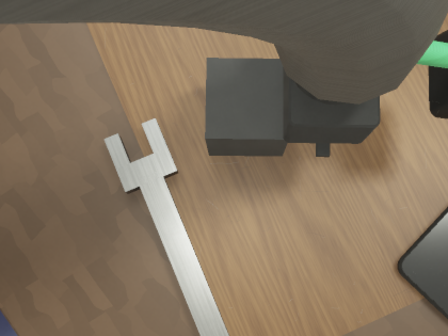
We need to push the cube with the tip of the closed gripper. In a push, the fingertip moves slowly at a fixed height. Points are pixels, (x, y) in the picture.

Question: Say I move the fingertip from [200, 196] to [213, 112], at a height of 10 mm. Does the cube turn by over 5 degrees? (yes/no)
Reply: yes
